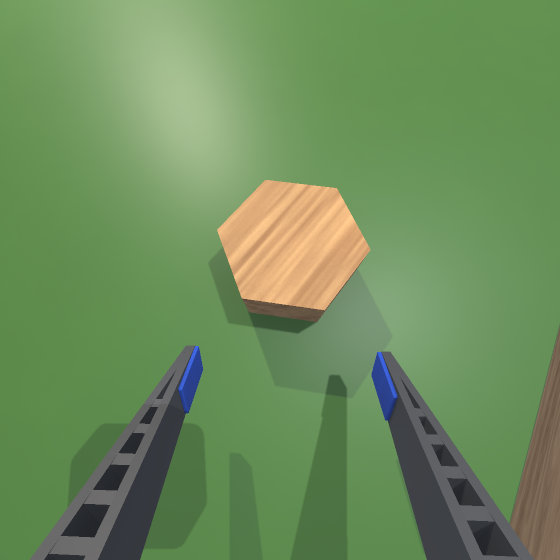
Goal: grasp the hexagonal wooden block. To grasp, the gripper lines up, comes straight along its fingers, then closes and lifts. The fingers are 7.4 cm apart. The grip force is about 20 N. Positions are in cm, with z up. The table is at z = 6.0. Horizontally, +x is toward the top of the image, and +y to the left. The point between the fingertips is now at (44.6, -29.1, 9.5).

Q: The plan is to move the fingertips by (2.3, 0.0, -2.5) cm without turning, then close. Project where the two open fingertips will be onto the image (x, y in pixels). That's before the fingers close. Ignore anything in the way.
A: (218, 316) and (354, 320)

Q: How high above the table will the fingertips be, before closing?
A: 1.0 cm

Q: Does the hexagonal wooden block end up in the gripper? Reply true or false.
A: false

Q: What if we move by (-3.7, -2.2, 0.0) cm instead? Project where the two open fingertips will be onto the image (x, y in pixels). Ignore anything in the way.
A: (249, 457) and (442, 464)

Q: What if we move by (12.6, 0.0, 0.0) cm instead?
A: (221, 130) and (350, 132)

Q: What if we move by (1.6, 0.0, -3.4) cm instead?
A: (220, 331) and (352, 335)
